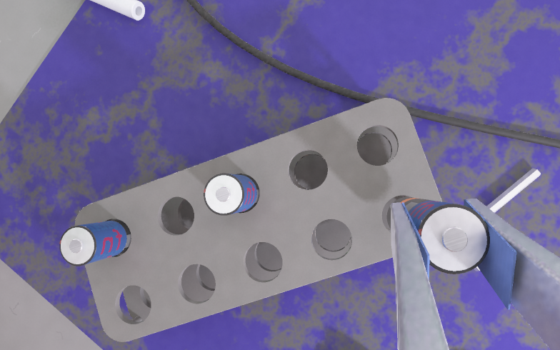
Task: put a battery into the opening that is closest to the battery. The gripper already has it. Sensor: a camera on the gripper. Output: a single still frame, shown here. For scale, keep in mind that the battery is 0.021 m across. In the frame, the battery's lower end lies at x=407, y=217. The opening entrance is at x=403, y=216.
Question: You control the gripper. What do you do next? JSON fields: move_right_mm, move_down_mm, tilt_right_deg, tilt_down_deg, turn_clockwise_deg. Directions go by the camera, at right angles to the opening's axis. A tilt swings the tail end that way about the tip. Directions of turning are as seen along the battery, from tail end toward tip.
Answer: {"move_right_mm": -0.2, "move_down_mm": 0.3, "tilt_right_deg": 0, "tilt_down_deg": 0, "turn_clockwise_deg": 0}
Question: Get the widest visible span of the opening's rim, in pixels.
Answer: 43
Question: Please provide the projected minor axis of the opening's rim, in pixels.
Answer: 41
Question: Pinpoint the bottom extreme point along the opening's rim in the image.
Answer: x=403, y=237
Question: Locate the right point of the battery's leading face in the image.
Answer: x=428, y=217
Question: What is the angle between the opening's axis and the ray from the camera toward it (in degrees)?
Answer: 11
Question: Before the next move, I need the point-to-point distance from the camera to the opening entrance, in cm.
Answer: 18.6 cm
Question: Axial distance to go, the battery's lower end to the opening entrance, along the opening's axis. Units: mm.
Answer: Hard to tell when looking along the axis: probably 0 to 18 mm. A side view would help.
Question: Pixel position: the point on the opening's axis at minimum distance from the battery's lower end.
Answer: x=407, y=218
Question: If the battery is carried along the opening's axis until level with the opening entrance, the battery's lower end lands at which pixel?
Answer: x=403, y=215
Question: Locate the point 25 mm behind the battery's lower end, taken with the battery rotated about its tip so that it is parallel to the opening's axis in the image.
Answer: x=418, y=222
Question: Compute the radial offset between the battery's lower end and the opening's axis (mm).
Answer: 0
